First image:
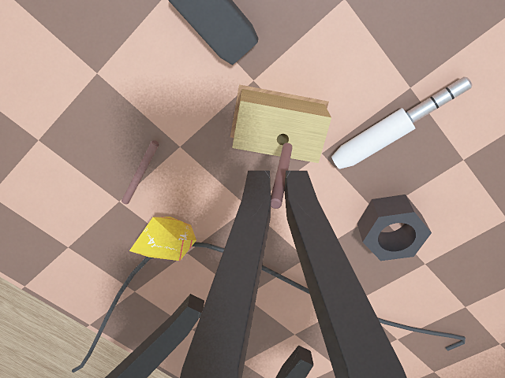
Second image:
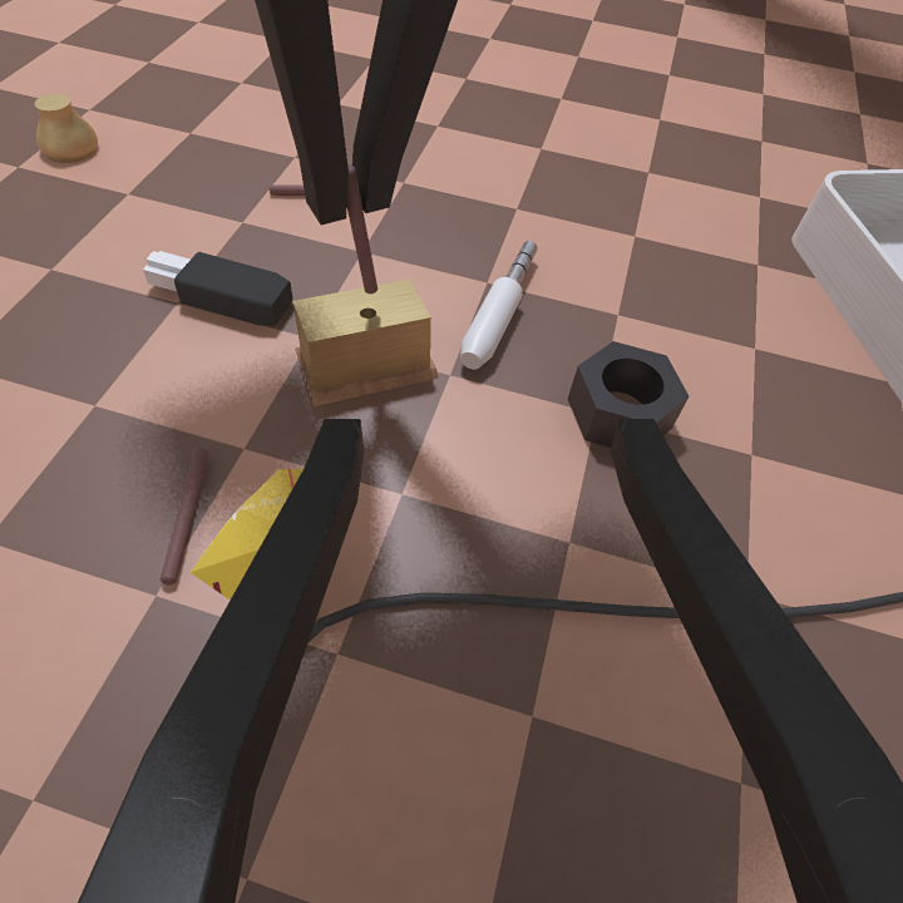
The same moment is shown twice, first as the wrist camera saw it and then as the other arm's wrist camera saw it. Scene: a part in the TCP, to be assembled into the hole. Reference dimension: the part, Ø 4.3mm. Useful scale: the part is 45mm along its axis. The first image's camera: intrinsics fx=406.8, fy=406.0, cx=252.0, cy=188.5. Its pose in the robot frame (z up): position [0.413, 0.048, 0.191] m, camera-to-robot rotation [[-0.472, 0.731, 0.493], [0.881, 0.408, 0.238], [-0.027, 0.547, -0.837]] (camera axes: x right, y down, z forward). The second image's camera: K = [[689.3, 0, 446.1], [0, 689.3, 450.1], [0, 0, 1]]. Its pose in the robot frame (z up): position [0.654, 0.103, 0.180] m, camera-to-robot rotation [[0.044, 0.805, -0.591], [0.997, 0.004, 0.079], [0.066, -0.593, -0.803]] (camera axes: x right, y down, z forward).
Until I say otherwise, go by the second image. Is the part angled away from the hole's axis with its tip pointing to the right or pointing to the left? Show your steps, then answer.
Tip at [371, 290]
30 mm back along its center line: [356, 213]
If it were straight, that would be at [366, 203]
The difference has a component of 11.0 px to the left
At about 3.5 px/mm, that's 11.0 / 3.5 = 3.1 mm
Its tail end leans asin(3.1 / 30) = 6° that way, so its tip points to the right
Answer: Right

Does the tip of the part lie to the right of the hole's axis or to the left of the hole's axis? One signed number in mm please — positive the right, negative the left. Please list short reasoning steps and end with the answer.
Tip at [371, 290], hole at [368, 313]
Gap along the axis ≈ 8.5 mm
Pushed straight in, it lands at [372, 311]
Its miss has a component of 4.7 px to the right
Scale that way ≈ 3.04 px/mm
Offset = 4.7 / 3.04 = 1.5 mm
Answer: +1.5

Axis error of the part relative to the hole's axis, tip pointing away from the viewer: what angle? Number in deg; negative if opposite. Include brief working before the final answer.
If it were straight, the part would be seen about 55° from end-on
It's seen about 46° from end-on
Its tail end leans 55 - 46 = 9° toward the viewer, so its tip points away from the viewer
Answer: +9
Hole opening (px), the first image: [282, 139]
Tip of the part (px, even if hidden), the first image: [287, 146]
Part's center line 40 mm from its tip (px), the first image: [277, 197]
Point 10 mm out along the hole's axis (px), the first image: [284, 147]
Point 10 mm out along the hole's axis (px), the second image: [366, 287]
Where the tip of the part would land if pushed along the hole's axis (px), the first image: [286, 139]

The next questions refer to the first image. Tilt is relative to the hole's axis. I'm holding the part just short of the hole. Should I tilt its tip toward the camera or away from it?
Away from the camera.
